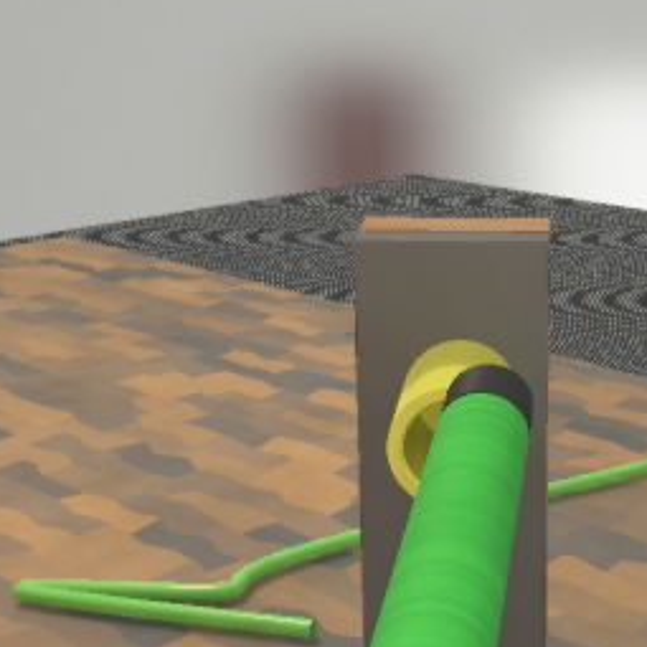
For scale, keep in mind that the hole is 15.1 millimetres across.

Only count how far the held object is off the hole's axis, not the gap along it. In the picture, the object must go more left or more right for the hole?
More left

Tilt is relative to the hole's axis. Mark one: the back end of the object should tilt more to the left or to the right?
right

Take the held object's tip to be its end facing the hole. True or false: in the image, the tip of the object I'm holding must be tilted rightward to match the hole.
False

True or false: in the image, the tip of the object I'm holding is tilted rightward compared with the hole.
True

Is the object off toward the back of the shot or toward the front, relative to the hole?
Toward the front

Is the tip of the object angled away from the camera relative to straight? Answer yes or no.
no

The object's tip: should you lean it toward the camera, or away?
away
